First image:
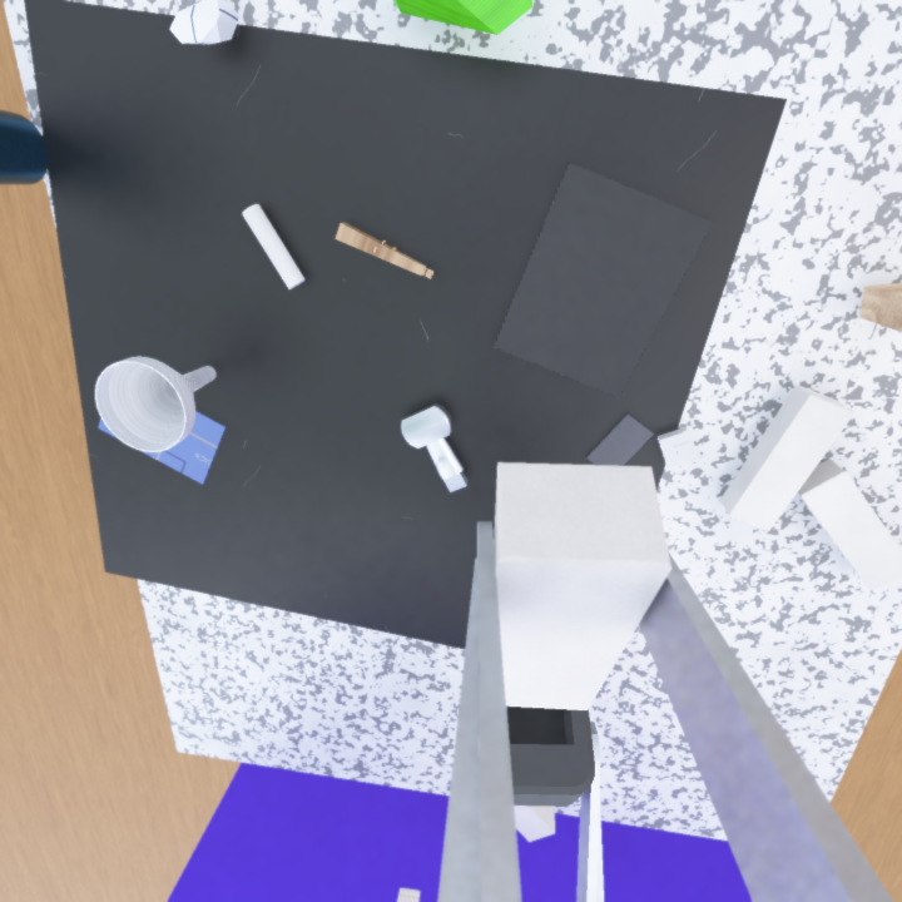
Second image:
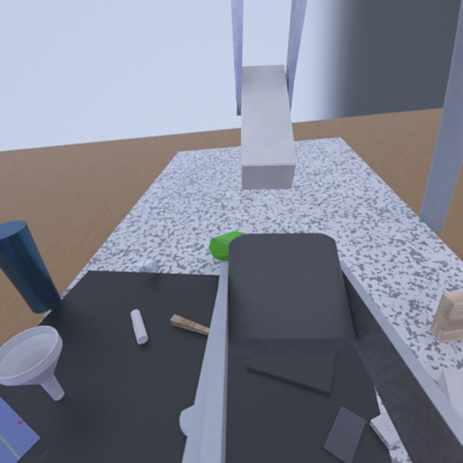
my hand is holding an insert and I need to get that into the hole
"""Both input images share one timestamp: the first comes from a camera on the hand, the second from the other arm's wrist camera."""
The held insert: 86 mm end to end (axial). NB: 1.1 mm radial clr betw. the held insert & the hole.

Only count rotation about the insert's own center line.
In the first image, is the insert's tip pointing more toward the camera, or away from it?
away
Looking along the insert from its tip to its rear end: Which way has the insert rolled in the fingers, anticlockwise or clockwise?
anticlockwise
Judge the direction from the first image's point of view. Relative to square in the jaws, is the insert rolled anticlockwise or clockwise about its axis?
clockwise
